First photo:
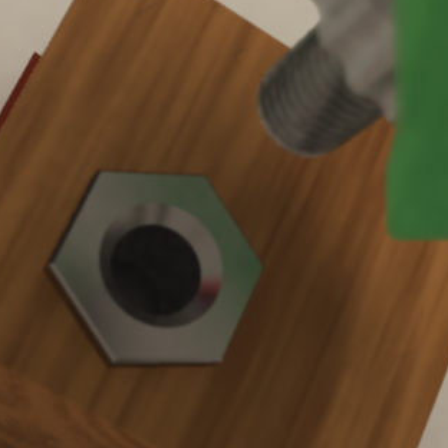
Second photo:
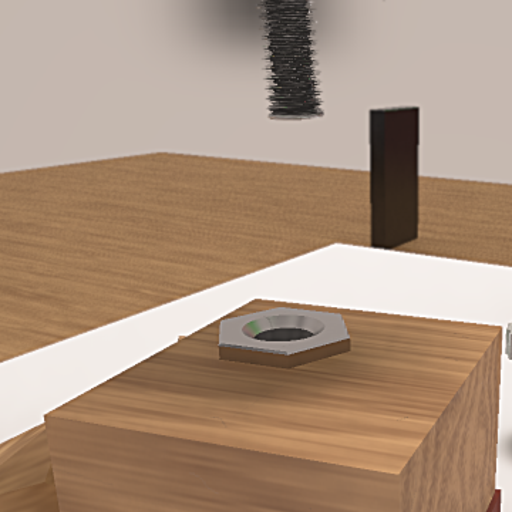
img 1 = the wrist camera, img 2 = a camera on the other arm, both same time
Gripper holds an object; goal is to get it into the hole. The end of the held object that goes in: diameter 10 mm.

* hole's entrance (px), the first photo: [161, 265]
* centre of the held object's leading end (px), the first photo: [302, 108]
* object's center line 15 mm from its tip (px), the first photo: [380, 47]
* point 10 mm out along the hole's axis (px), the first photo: [190, 240]
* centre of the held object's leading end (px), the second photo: [296, 117]
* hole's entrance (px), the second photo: [283, 327]
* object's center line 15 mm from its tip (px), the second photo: [288, 24]
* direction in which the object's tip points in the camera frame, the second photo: [0.02, 0.93, 0.36]
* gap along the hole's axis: 38.6 mm
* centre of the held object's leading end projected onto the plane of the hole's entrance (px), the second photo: [305, 328]
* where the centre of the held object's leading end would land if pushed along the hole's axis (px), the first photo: [168, 233]

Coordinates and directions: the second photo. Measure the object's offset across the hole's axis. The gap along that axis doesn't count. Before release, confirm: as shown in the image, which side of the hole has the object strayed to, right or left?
Right

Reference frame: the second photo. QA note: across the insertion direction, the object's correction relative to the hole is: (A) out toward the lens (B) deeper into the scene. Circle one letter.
B

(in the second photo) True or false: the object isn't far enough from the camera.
True

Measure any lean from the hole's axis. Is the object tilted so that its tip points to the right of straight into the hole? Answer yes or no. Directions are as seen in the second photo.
yes

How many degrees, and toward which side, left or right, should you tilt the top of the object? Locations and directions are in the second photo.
3 degrees, right

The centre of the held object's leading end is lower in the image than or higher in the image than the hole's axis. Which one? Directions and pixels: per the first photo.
higher

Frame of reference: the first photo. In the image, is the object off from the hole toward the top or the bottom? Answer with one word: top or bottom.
top
